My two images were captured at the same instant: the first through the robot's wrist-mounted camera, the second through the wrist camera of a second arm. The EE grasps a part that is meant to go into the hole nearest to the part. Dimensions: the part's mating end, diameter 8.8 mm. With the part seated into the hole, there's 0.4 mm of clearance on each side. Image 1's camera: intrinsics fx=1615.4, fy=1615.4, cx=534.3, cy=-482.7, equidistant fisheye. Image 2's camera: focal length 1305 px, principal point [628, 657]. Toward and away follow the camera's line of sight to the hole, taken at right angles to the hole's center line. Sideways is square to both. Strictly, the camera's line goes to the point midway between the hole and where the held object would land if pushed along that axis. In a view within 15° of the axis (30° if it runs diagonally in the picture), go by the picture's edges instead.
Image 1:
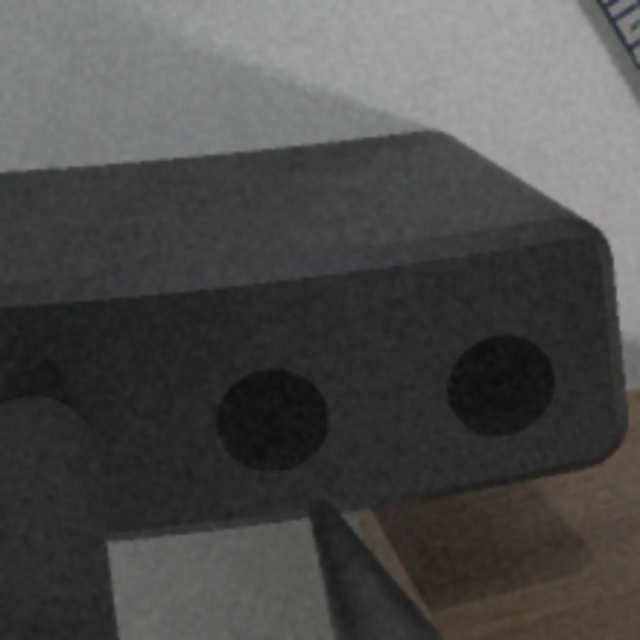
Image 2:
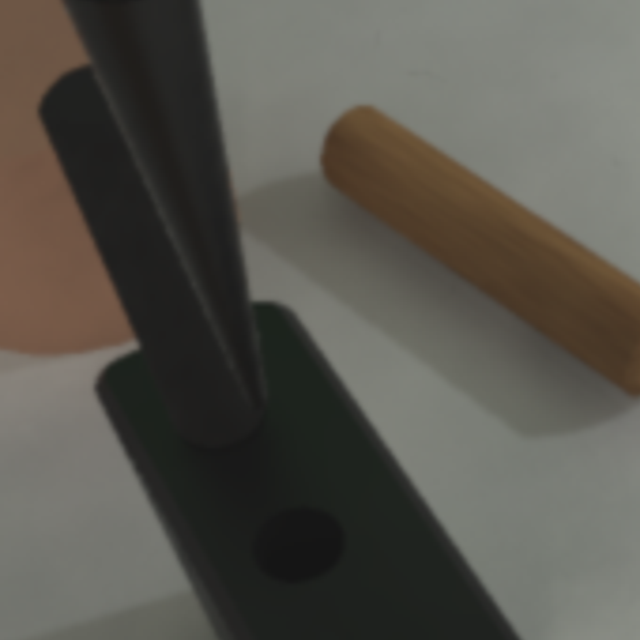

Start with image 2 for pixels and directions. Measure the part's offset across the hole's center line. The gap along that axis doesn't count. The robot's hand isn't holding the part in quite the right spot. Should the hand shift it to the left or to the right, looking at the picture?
It should shift it to the left.
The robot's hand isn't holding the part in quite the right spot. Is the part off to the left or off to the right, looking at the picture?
It's off to the right.
